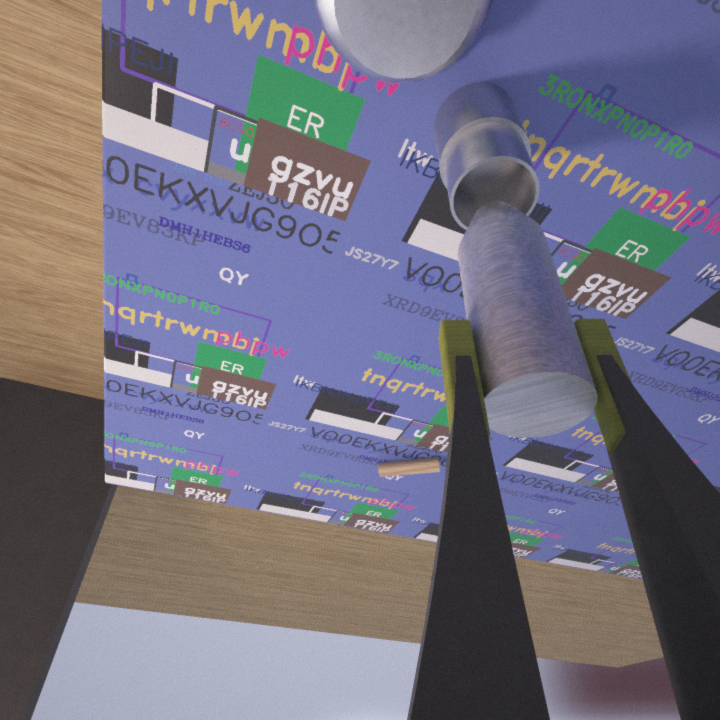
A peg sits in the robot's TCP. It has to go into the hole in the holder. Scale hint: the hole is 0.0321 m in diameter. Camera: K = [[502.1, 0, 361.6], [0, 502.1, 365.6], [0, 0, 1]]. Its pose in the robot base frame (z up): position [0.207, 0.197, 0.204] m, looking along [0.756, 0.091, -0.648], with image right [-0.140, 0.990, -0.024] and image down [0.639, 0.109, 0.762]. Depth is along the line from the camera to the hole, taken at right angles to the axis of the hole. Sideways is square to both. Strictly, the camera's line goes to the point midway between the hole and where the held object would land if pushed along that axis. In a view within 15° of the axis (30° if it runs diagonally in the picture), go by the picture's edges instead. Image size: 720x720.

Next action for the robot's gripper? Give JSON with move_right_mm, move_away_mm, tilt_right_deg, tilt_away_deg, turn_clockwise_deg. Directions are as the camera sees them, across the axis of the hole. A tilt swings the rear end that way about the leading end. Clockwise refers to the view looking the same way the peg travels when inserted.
{"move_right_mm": 2.1, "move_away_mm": -5.0, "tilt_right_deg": 1, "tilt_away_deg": 0, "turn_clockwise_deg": 0}
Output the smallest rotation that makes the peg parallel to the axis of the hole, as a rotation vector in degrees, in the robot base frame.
[-1, -1, 0]
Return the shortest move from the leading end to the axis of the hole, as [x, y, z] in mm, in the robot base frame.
[-5.4, -0.8, 0.0]
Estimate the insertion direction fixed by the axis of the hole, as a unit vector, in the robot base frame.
[0.00, 0.00, -1.00]
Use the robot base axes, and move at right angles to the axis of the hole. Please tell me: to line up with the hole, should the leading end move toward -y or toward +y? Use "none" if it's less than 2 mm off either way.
none
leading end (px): [494, 220]
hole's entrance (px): [494, 198]
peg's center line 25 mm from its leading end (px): [503, 260]
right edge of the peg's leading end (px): [515, 213]
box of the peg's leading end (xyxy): [472, 201, 516, 238]
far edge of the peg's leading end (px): [498, 237]
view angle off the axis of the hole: 33°
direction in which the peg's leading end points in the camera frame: [0.04, -0.77, 0.64]
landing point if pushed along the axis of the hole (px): [491, 210]
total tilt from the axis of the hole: 1°
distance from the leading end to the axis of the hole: 5.4 mm
